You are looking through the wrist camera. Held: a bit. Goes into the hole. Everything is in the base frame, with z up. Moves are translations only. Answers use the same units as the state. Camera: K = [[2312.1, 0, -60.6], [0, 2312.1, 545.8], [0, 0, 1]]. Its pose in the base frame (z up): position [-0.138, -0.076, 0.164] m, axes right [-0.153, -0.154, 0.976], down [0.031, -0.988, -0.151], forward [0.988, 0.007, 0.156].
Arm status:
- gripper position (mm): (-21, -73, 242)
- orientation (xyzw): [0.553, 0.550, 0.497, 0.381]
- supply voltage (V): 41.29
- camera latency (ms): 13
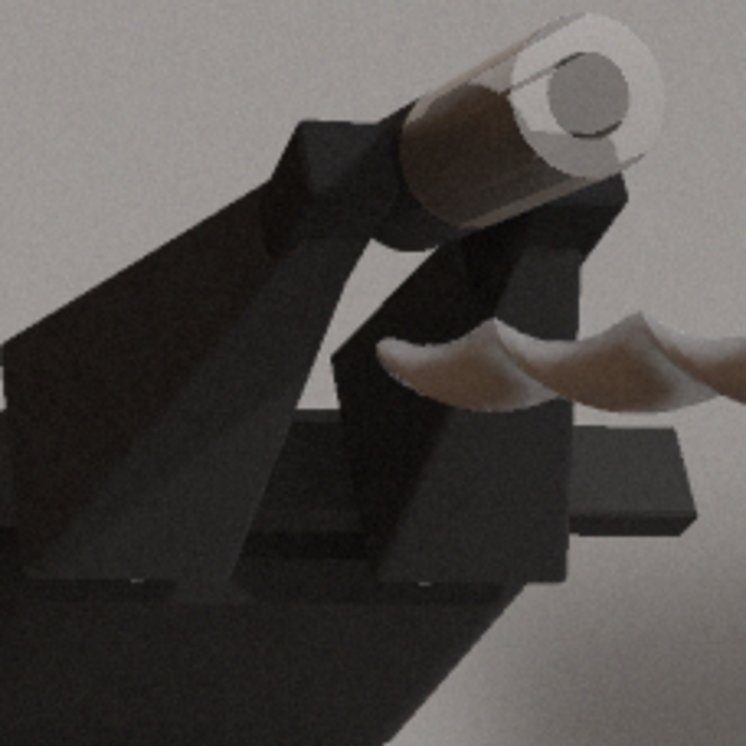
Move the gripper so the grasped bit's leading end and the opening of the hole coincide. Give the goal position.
(-20, -53, 261)
